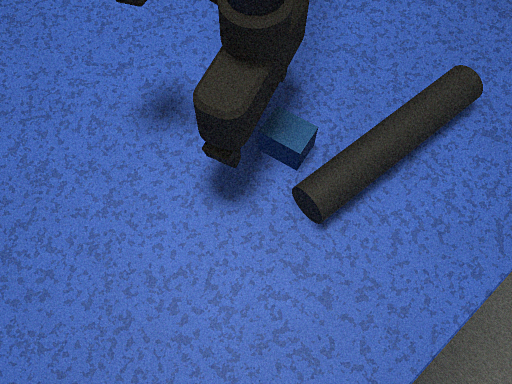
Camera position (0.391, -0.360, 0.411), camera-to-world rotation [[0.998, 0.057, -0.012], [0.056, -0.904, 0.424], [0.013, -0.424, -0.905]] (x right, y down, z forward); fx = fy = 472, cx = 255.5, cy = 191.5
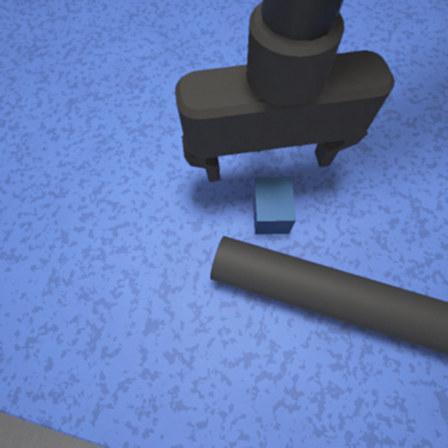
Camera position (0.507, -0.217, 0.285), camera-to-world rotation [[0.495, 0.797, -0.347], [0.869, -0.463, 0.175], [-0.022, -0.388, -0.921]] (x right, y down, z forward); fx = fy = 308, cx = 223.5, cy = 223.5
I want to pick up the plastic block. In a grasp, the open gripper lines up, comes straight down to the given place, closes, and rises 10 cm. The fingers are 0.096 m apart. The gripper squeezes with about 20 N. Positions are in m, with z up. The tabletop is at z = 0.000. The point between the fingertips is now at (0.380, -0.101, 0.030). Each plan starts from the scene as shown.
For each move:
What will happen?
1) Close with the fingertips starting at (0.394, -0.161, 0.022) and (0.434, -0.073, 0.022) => It's held firmly, and lifts cleanly.
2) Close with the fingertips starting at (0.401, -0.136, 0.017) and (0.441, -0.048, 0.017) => It's held firmly, and lifts cleanly.
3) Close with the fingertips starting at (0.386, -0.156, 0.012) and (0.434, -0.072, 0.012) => It's held firmly, and lifts cleanly.
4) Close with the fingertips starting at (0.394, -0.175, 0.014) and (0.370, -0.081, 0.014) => A finger catches its edge, and pushes it aside.
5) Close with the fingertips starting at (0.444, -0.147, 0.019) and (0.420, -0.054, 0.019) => A finger hits the rod on the way in.
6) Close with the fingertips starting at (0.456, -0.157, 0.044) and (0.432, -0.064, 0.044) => The fingers miss it, and close on air.
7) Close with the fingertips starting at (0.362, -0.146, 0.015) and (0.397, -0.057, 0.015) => The fingers miss it, and close on air.
